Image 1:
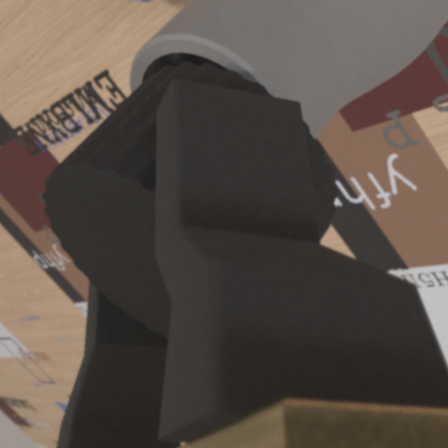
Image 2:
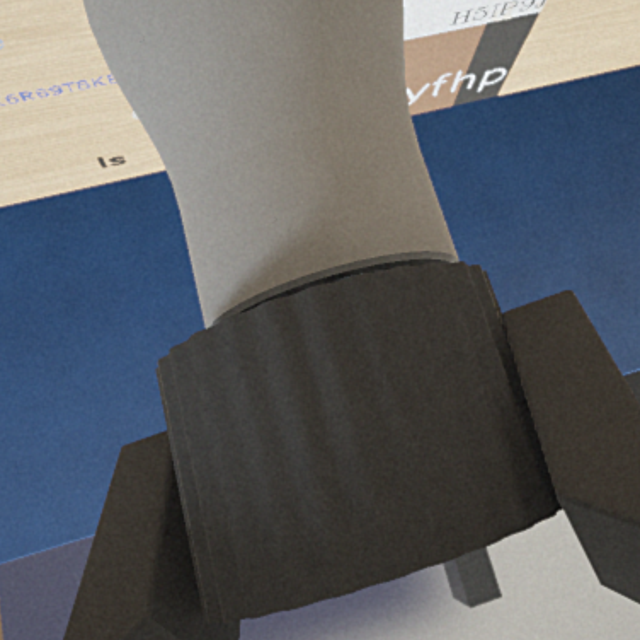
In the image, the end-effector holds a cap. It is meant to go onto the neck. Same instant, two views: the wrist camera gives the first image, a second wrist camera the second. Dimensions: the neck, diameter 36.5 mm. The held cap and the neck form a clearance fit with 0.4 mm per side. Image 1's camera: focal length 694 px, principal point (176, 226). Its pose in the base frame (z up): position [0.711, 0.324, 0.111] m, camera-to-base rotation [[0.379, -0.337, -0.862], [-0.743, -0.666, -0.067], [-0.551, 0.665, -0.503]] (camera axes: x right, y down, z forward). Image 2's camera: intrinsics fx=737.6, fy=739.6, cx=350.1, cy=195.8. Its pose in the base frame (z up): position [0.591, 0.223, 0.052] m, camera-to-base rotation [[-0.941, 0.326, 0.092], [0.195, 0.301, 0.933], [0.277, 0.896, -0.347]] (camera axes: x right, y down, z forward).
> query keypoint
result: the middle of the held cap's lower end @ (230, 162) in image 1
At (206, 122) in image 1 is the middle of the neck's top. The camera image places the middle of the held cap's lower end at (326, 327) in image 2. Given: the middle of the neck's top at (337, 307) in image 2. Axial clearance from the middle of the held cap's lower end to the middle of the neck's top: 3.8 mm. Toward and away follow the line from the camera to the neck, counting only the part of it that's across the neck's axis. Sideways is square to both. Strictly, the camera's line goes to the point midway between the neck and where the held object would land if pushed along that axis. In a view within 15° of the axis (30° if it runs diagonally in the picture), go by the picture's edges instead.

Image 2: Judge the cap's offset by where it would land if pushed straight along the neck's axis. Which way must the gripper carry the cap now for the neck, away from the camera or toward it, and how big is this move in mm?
Away from the camera, 8.0 mm.
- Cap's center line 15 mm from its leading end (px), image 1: (185, 216)
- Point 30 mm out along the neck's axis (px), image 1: (110, 228)
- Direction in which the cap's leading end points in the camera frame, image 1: [0.55, -0.67, 0.50]
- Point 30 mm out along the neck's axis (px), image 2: (401, 532)
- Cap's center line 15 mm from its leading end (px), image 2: (359, 445)
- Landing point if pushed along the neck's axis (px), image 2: (318, 298)
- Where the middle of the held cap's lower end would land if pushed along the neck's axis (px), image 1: (240, 150)
